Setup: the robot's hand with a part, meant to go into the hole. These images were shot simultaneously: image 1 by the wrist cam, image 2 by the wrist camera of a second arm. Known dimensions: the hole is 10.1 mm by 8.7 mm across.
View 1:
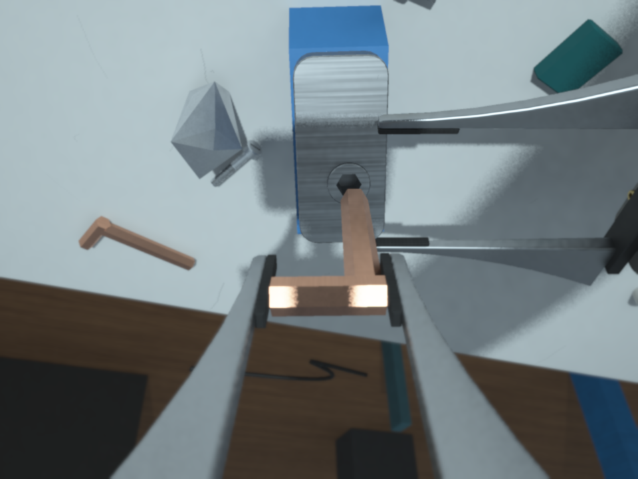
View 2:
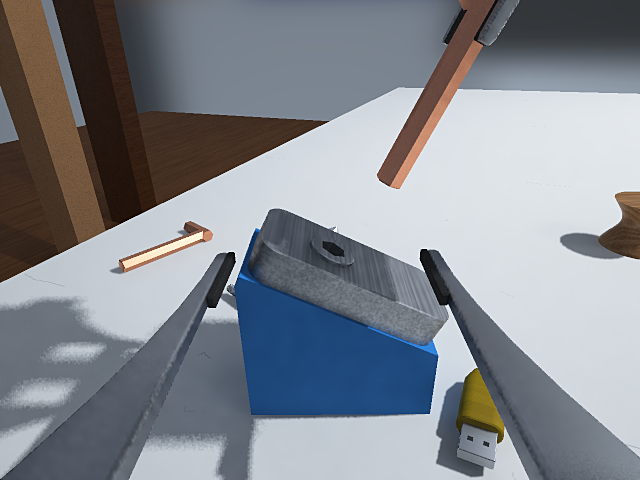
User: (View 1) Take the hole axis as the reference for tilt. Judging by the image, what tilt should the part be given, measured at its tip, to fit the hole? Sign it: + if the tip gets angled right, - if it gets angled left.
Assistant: -2.0°
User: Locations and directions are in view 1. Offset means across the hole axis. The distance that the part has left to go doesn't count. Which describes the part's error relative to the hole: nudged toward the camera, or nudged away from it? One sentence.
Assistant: It's nudged toward the camera.
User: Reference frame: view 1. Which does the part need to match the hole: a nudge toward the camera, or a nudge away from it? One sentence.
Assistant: It needs a nudge away from the camera.
